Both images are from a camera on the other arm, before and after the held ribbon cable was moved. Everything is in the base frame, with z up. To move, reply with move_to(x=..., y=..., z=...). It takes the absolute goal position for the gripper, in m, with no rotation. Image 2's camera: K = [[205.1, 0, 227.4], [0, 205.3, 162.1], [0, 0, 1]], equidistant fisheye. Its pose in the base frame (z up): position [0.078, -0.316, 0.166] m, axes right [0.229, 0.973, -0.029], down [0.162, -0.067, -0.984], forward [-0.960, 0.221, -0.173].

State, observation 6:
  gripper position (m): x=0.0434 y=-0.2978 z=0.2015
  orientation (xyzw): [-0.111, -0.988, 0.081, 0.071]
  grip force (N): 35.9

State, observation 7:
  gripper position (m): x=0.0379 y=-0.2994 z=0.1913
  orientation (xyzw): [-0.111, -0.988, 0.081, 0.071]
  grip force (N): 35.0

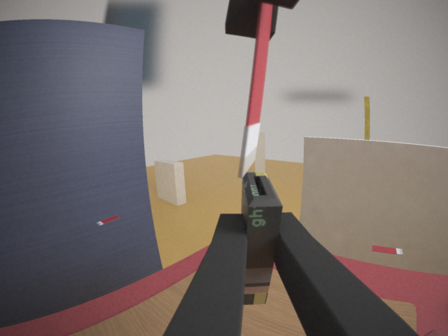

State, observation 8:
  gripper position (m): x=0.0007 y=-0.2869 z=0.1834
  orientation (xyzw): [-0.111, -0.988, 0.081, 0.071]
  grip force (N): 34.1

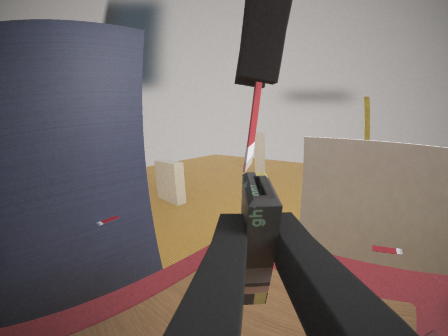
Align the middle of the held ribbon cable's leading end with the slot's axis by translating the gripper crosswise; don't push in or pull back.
move_to(x=0.0178, y=-0.2884, z=0.1812)

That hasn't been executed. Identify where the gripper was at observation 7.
x=0.0379 y=-0.2994 z=0.1913

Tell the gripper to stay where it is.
move_to(x=0.0007, y=-0.2869, z=0.1834)
